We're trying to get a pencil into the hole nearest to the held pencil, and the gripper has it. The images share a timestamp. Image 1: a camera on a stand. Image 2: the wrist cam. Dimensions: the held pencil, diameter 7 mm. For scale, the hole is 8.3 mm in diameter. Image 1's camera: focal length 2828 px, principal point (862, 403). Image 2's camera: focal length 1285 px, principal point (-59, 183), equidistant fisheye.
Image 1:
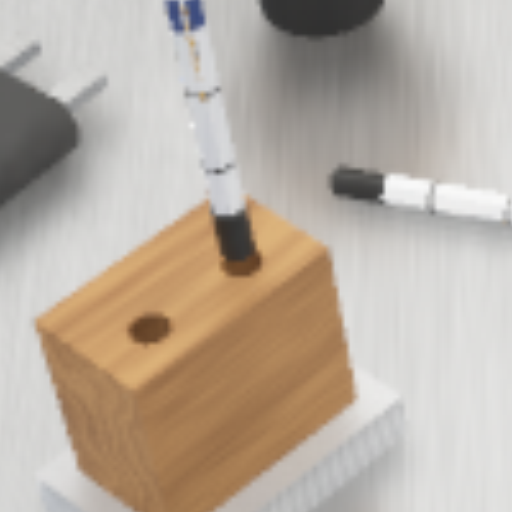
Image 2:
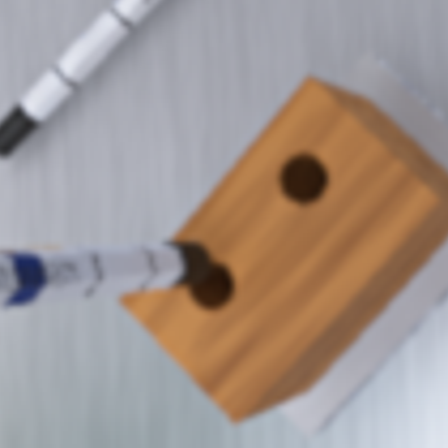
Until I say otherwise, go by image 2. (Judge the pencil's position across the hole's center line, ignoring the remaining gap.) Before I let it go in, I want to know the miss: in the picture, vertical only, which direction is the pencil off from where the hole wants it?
Up

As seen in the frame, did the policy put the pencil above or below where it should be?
Above
